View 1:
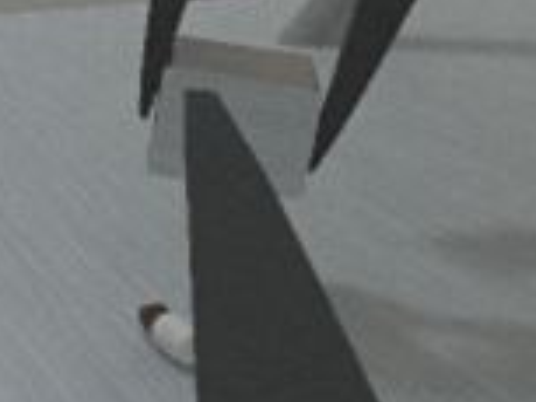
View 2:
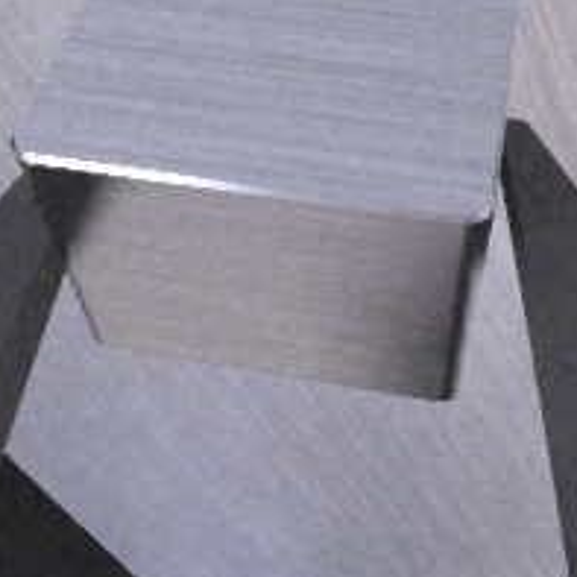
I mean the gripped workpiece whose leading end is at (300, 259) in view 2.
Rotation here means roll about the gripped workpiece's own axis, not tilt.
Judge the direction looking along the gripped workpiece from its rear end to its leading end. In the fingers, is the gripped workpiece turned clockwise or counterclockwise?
clockwise
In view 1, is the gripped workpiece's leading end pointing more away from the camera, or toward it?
toward
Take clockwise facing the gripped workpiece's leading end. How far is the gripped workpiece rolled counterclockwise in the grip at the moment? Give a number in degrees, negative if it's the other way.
10
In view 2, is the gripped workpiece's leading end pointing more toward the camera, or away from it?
away
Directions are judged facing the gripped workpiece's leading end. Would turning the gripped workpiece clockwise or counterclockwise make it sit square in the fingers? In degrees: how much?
10 deg clockwise
